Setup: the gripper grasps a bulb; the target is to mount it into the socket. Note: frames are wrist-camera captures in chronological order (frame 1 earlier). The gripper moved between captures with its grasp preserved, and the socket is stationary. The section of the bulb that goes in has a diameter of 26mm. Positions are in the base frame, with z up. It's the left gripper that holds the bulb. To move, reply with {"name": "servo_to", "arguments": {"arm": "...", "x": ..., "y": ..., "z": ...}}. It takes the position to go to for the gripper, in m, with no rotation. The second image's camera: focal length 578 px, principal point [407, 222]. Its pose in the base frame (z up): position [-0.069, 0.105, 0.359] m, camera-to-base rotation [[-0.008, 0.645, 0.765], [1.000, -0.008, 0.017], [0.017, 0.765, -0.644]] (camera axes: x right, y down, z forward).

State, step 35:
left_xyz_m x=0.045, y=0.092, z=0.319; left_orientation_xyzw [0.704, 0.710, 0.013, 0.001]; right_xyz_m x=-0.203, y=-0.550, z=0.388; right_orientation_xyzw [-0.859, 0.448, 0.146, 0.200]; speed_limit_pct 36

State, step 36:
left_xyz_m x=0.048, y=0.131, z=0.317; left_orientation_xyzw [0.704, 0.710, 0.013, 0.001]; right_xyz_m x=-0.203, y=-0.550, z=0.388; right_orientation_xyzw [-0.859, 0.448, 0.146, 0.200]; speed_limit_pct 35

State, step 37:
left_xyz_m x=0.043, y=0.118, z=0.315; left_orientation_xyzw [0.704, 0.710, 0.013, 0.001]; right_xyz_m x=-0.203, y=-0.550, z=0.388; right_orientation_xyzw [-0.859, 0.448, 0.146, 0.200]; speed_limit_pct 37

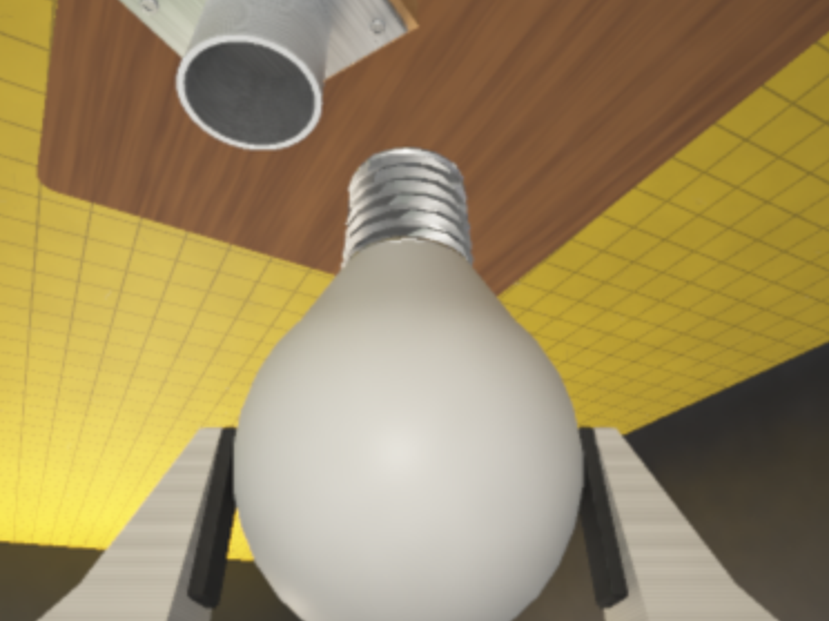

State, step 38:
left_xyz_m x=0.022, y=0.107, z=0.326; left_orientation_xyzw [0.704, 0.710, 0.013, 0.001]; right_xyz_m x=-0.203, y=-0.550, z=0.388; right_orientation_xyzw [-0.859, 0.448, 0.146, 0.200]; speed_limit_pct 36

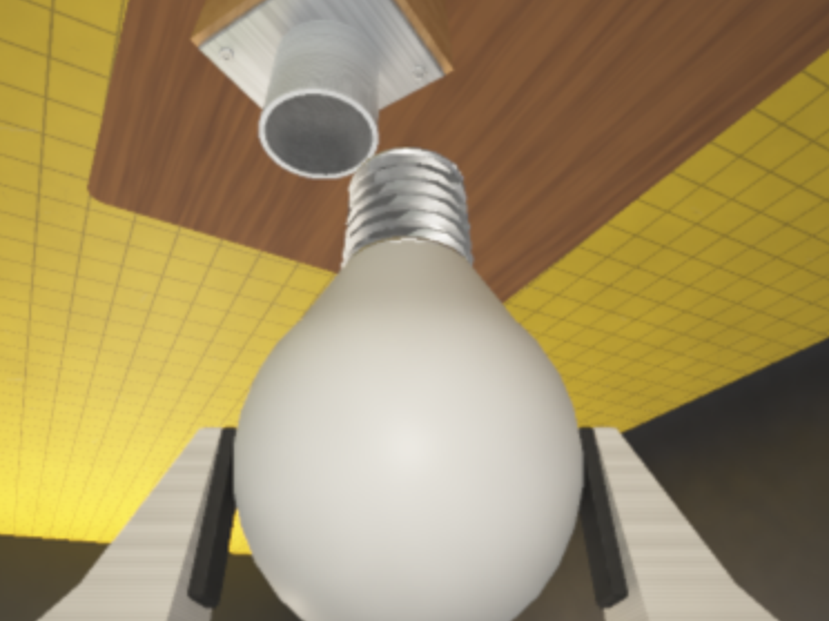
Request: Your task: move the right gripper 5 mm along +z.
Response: {"name": "servo_to", "arguments": {"arm": "right", "x": -0.203, "y": -0.550, "z": 0.393}}

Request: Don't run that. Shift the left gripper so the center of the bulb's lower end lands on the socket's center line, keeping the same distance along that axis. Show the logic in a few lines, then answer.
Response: Now at x=0.022, y=0.107, z=0.326
Move by x=0.003, y=-0.022, z=0.000
x: 0.022 + 0.003 = 0.025
y: 0.107 - 0.022 = 0.085
z: 0.326 + 0.000 = 0.326
So: {"name": "servo_to", "arguments": {"arm": "left", "x": 0.025, "y": 0.085, "z": 0.326}}
